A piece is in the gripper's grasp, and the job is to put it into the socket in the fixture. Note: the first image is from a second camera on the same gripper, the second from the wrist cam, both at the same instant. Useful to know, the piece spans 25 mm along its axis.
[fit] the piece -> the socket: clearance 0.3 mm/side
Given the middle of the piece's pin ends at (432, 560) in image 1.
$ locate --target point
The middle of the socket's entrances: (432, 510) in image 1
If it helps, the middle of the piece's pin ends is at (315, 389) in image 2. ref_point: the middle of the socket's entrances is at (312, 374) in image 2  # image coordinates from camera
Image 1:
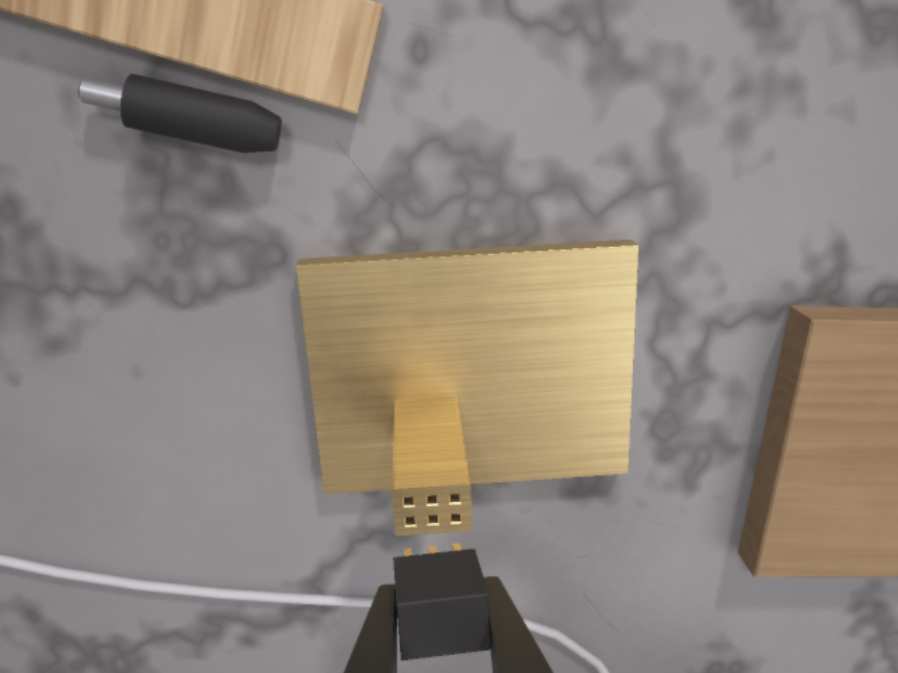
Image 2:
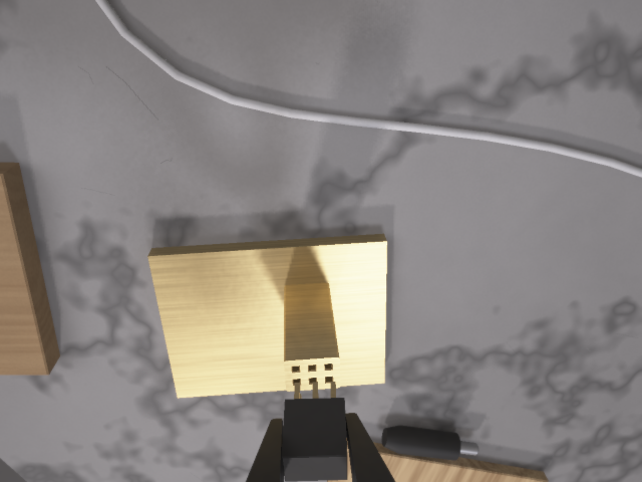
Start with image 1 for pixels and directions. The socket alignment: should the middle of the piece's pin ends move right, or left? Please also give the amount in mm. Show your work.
Tip at (432, 560), socket at (432, 510)
Gap along the axis ≈ 11.6 mm
Pushed straight in, it lands at (431, 527)
Its miss has a component of 2.5 px left
Scale that way ≈ 4.51 px/mm
Offset = 2.5 / 4.51 = 0.6 mm
Answer: right, 0.6 mm
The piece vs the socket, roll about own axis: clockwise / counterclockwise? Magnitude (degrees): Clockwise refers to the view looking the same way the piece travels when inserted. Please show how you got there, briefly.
Across its tip, its midline runs from (404, 563) to (460, 557)
Matched to the socket, that would run from (404, 563) to (460, 557)
So it's rolled about 0°
Answer: 0°
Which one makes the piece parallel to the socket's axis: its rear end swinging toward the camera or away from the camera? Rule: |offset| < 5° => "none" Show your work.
Tip at (432, 560)
20 mm back along its center line: (442, 613)
If it were straight, that would be at (436, 630)
The difference has a component of 14.7 px toward the camera
At about 4.37 px/mm, that's 14.7 / 4.37 = 3.4 mm
Its rear end leans asin(3.4 / 20) = 10° that way, so its tip points away from the camera
Answer: away
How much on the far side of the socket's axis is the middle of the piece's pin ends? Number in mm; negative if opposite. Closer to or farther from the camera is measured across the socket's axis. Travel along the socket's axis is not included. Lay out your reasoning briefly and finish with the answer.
Image 1: tip at (432, 560), socket at (432, 510)
Image 2: tip at (315, 389), socket at (312, 374)
Let g be the gap along the axis, d the offset away from image 1's camera, and s the offset to the right in image 1
s ≈ -0.5 mm
In image 1 it looks 10.2 mm out along the axis: 0.56 g + 0.83 d = 10.2
In image 2 it looks 4.2 mm out along the axis: 0.65 g - 0.76 d - 0.01 s = 4.2
Solving: g = 11.6 mm, d = 4.4 mm
Answer: +4.4
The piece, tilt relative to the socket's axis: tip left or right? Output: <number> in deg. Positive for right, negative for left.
-3
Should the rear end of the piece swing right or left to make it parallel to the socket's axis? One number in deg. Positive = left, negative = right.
+3
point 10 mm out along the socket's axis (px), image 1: (434, 537)
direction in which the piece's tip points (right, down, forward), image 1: [-0.11, -0.19, 0.98]
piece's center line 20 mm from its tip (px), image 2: (315, 452)
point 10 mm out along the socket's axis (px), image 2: (314, 397)
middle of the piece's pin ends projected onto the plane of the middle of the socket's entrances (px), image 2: (313, 363)
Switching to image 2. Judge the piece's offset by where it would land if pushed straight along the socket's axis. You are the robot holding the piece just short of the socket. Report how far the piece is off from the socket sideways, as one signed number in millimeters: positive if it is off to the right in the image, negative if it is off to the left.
+0.6 mm
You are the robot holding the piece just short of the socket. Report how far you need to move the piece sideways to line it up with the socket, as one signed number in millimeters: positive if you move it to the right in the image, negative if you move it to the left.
-0.6 mm
